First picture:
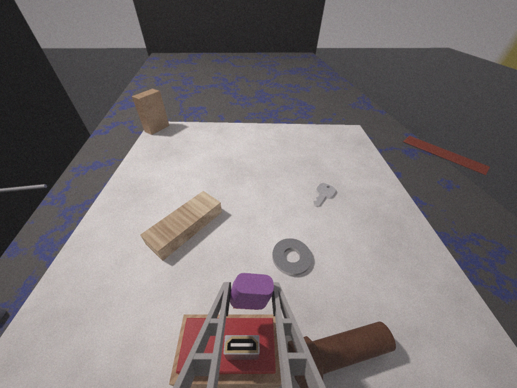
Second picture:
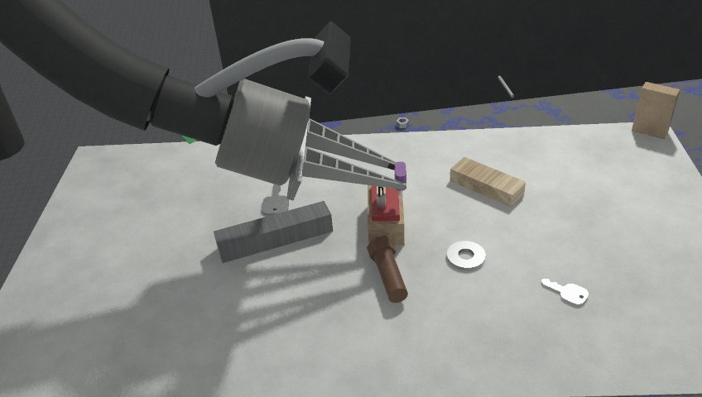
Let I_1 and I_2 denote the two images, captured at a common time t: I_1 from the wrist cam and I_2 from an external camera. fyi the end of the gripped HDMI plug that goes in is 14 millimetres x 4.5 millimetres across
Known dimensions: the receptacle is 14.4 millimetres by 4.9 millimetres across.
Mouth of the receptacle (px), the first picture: (241, 344)
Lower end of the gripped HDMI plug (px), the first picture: (245, 305)
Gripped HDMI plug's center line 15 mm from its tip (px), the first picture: (250, 294)
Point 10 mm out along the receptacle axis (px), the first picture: (241, 339)
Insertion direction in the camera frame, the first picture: [-0.03, 0.71, 0.71]
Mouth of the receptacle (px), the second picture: (381, 191)
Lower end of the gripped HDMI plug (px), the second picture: (400, 189)
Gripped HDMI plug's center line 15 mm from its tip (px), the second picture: (400, 178)
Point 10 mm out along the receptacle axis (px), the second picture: (380, 182)
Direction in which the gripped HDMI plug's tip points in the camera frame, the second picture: [0.05, 0.66, 0.75]
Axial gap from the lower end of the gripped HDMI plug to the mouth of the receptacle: 2.5 mm
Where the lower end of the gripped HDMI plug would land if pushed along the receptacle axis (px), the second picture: (400, 191)
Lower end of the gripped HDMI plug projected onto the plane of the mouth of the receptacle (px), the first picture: (245, 306)
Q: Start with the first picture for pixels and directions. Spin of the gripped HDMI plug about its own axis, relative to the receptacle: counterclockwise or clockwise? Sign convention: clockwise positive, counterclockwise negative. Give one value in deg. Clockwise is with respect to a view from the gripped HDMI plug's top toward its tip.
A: 0
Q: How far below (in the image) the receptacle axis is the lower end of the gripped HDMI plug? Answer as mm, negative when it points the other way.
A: -17.9
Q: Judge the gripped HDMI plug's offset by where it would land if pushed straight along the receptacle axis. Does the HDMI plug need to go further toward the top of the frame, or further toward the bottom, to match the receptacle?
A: Further toward the bottom
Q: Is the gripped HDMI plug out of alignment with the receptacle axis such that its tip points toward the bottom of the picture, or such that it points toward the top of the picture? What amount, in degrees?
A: 1 degree down
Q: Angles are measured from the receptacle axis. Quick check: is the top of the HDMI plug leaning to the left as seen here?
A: No.
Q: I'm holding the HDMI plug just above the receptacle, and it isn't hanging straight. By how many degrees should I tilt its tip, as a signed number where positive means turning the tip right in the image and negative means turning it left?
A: 9°
